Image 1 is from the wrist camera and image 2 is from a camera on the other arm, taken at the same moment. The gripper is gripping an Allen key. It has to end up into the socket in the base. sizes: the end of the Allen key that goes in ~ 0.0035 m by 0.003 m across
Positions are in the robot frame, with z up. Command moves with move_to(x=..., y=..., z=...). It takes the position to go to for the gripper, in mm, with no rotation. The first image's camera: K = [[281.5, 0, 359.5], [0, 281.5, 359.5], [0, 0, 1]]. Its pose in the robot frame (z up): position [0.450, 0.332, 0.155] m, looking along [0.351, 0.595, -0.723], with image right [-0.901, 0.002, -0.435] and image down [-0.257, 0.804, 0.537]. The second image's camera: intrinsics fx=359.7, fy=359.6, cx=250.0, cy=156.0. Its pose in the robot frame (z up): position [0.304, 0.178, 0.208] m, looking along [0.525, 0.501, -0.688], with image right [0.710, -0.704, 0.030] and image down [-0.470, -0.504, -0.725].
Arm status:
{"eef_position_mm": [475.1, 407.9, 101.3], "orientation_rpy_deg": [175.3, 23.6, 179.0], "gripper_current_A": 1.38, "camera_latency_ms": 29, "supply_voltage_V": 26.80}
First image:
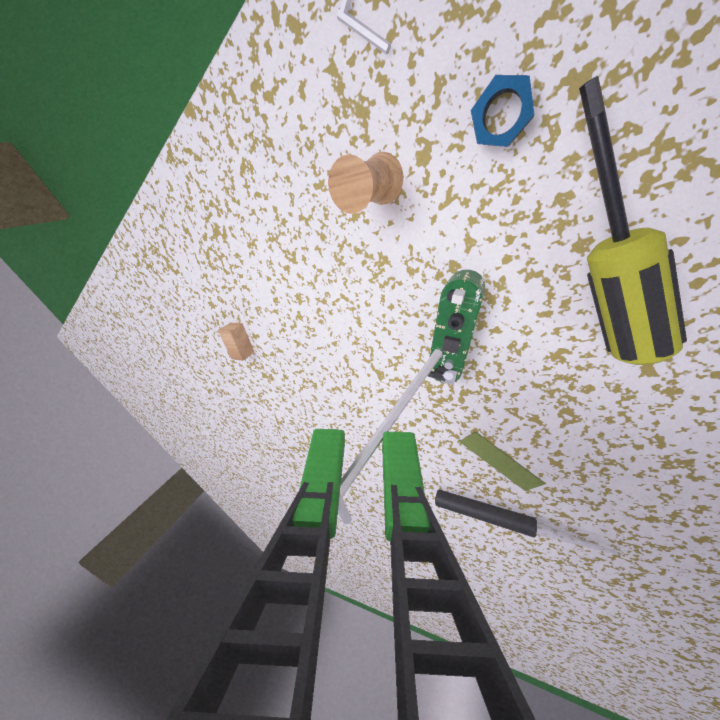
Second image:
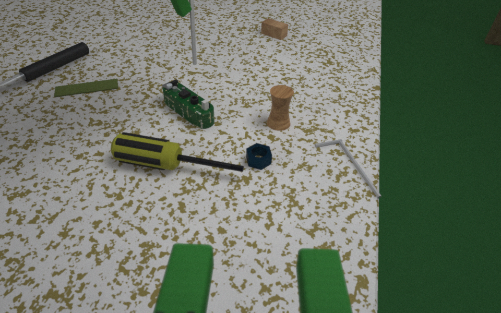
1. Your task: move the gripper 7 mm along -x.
move_to(x=468.1, y=407.9, z=101.3)
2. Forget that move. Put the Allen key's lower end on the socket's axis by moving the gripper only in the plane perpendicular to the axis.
move_to(x=474.3, y=412.2, z=101.3)
